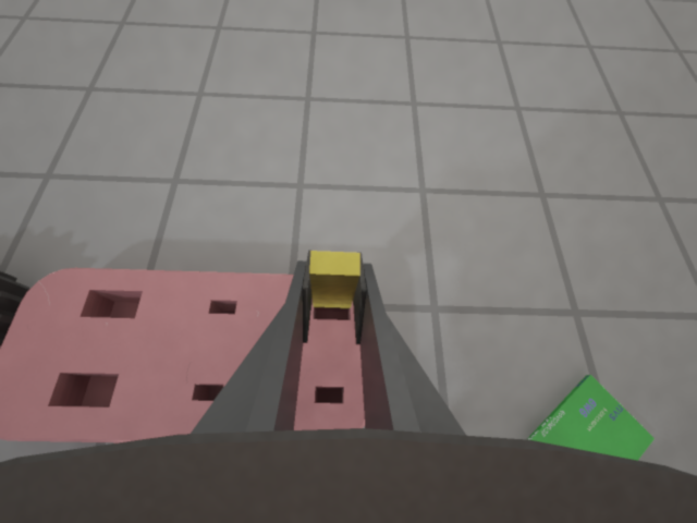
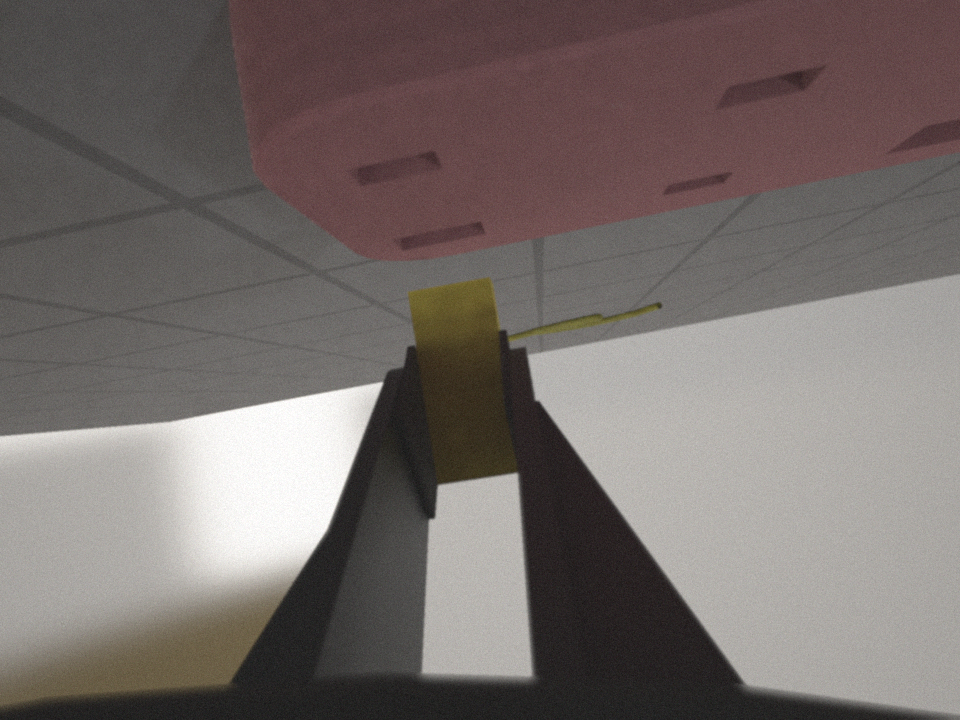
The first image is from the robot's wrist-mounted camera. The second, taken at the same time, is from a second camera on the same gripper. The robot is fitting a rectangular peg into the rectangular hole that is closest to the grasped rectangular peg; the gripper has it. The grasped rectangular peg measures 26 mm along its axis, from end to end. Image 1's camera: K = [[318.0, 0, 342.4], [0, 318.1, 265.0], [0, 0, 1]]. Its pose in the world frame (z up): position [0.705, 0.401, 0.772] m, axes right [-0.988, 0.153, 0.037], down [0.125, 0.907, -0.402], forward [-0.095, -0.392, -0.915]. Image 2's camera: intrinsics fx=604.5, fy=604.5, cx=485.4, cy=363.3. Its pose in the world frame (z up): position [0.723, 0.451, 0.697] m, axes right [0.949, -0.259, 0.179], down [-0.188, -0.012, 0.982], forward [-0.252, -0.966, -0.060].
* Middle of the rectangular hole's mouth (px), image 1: (332, 310)
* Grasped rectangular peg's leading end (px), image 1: (332, 298)
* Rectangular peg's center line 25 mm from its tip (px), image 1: (335, 264)
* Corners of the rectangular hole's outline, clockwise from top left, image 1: (314, 300), (350, 301), (350, 320), (312, 319)
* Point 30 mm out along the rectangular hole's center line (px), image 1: (332, 274)
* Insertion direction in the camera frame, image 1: [-0.04, 0.40, 0.92]
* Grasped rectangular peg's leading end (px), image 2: (451, 287)
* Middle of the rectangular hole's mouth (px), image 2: (440, 236)
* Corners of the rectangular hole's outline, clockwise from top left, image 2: (392, 239), (480, 221), (485, 234), (403, 250)
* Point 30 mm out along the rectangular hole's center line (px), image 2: (480, 458)
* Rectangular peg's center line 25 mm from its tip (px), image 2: (481, 470)
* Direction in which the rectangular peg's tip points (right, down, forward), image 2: [-0.16, -0.99, 0.06]
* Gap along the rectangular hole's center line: 6.7 mm
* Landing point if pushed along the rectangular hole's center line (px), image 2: (442, 240)
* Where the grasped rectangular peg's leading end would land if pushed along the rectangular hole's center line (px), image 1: (332, 304)
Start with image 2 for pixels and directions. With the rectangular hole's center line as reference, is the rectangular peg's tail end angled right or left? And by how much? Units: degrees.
Left, 1.0°
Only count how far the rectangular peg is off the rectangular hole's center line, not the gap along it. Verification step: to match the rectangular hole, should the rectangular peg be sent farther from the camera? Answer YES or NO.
NO
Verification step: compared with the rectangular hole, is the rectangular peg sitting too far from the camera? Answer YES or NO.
YES
